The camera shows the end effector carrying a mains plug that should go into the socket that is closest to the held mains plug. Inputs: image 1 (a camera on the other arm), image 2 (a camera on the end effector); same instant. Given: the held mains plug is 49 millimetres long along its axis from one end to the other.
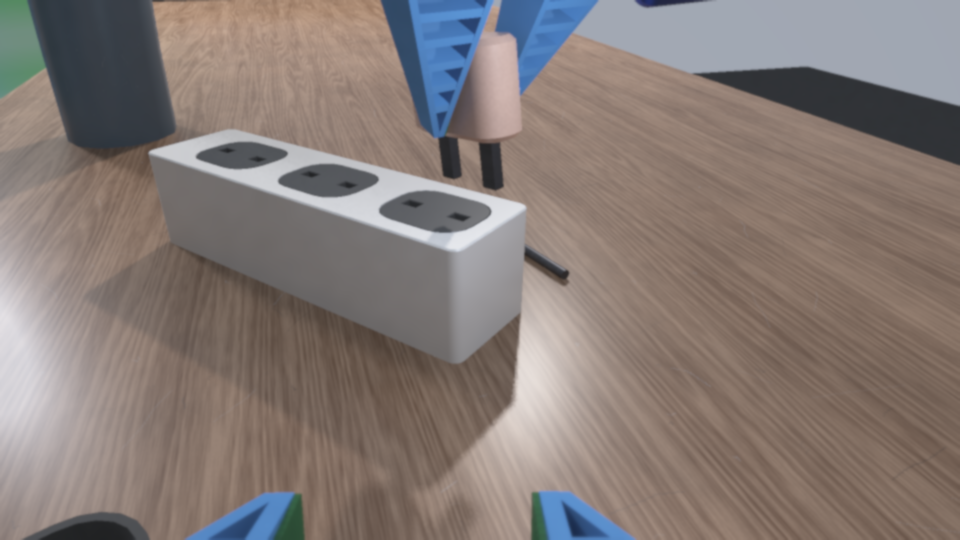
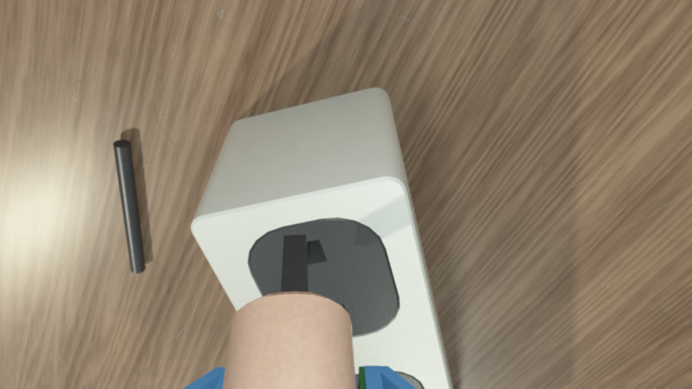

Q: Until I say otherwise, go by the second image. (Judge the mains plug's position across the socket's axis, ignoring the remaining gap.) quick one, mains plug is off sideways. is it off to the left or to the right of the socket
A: to the left
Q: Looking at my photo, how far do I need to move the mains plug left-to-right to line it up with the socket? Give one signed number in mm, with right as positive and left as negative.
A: +5.9 mm
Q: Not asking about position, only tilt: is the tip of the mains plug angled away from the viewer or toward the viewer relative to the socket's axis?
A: Toward
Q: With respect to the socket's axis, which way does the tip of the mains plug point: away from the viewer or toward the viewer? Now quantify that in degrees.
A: Toward, 6°
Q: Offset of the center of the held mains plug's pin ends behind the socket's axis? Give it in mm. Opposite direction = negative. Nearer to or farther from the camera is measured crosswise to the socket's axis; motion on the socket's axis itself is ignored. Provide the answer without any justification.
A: -15.5
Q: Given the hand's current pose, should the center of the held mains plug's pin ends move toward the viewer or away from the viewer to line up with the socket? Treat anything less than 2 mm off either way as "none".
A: Away
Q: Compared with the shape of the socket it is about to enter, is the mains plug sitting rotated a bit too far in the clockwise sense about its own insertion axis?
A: Yes
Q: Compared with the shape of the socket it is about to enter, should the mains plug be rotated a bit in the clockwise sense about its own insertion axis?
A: No
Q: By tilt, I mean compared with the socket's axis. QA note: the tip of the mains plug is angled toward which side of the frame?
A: Left
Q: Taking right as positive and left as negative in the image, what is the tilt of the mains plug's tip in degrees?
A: -3°
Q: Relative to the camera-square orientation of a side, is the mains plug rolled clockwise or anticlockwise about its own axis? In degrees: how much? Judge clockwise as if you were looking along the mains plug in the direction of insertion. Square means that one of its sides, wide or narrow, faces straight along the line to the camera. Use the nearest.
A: Anticlockwise, 4°
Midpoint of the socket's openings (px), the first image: [435, 209]
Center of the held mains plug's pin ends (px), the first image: [472, 182]
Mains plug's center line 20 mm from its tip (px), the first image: [466, 126]
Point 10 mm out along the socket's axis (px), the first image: [434, 184]
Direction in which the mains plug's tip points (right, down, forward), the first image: [0.10, 0.89, 0.44]
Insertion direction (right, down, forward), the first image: [-0.01, 0.88, 0.48]
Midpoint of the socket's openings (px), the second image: [326, 286]
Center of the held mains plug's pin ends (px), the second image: [299, 282]
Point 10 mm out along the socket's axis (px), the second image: [325, 318]
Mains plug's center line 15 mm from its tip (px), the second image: [298, 350]
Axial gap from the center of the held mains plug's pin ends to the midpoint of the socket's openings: 14.5 mm
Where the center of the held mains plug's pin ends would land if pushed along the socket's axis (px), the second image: [304, 235]
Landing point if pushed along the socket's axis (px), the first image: [472, 219]
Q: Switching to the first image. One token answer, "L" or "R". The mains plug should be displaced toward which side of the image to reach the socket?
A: L
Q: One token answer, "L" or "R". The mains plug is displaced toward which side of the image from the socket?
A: R
